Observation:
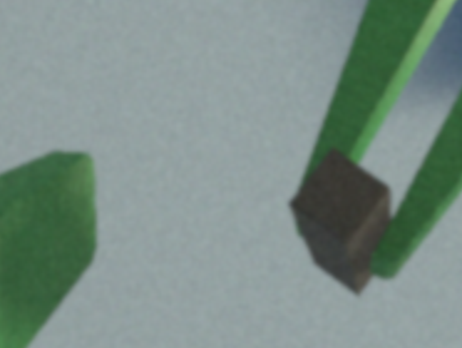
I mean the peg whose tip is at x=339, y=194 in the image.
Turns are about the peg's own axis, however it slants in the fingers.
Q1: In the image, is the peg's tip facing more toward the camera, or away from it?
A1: Toward
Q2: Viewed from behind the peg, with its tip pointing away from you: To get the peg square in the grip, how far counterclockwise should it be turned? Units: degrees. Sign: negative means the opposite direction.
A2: -8
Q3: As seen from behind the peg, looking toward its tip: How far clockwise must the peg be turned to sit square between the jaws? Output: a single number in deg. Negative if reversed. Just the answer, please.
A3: +8
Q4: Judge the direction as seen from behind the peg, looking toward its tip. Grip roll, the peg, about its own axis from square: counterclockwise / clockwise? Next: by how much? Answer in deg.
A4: Counterclockwise, 8°
